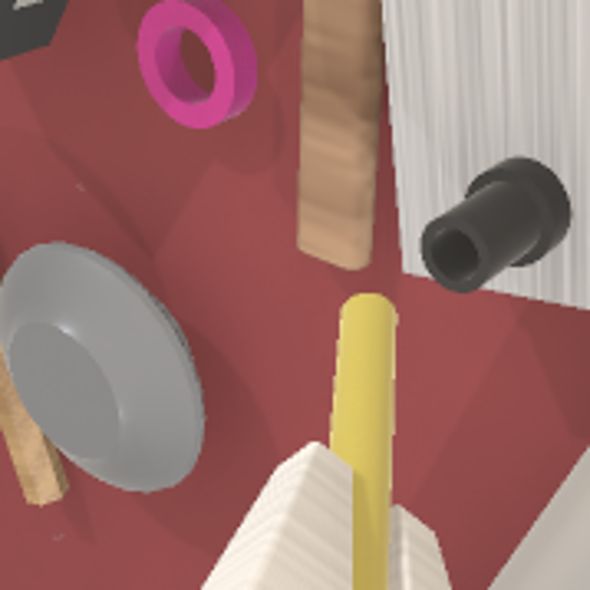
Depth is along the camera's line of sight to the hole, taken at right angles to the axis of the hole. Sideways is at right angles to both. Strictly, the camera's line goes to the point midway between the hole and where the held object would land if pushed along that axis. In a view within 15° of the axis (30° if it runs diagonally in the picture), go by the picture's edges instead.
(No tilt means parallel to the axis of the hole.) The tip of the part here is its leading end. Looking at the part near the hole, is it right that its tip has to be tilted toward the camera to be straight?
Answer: Yes
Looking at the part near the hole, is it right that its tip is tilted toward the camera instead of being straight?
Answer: No
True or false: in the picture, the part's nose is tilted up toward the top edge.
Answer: True
